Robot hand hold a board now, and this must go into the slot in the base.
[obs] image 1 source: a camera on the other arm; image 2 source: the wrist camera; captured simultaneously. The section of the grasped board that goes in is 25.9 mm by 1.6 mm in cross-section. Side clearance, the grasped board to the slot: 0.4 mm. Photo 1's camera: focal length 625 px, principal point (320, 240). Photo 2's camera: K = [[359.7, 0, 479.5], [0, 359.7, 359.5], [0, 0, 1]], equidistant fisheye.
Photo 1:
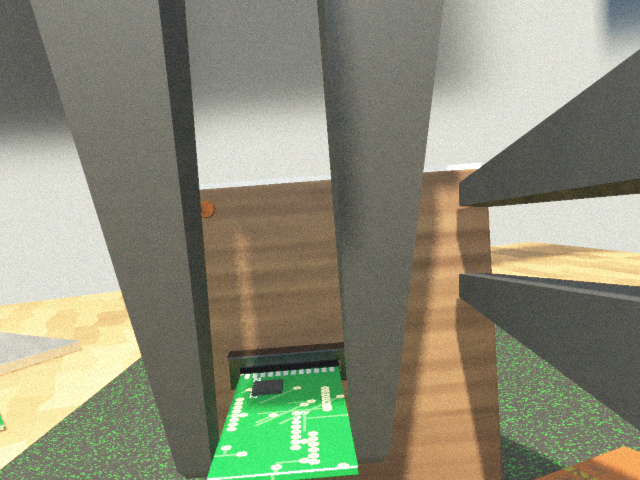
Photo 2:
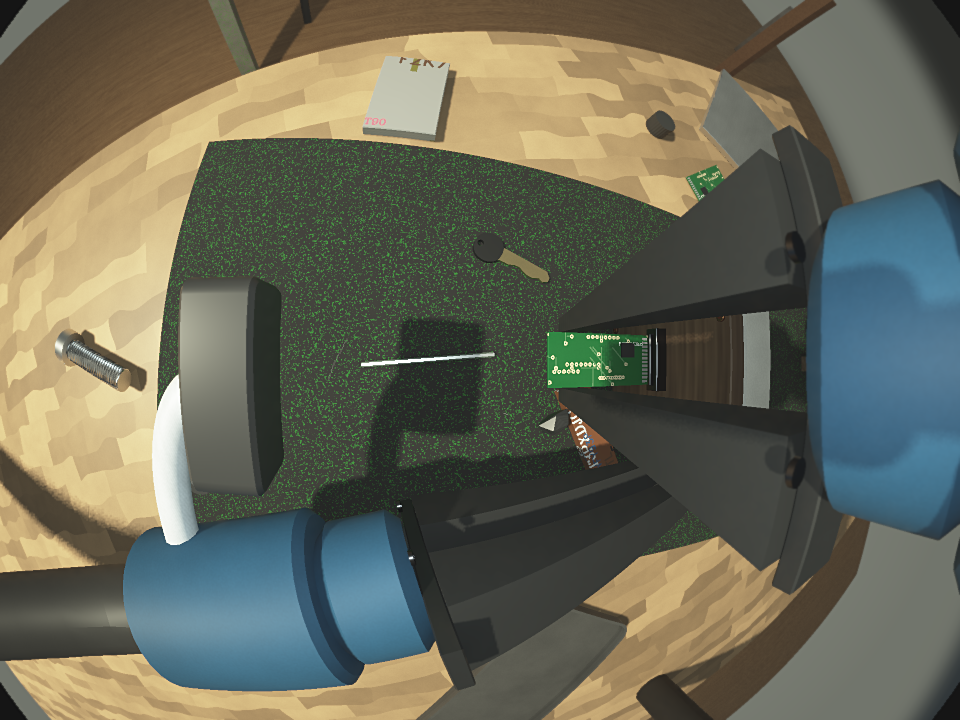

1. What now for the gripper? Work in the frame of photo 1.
It's lined up and straight, so guide it straight in.
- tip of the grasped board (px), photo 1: (289, 373)
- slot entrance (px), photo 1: (289, 369)
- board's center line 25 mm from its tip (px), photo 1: (287, 407)
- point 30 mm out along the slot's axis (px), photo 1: (286, 409)
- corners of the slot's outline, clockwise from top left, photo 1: (239, 369), (338, 360), (339, 369), (240, 377)
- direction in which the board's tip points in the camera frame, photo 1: [-0.03, -0.09, 1.00]
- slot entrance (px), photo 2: (651, 359)
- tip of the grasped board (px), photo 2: (646, 359)
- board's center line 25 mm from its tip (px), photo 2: (608, 359)
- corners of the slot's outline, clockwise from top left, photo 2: (649, 334), (652, 334), (652, 384), (649, 384)
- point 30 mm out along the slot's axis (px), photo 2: (605, 359)
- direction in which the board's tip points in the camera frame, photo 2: [0.98, 0.00, 0.22]
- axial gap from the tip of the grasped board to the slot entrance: 3 mm
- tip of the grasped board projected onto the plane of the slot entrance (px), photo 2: (651, 359)
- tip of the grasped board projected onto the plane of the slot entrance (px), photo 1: (290, 369)
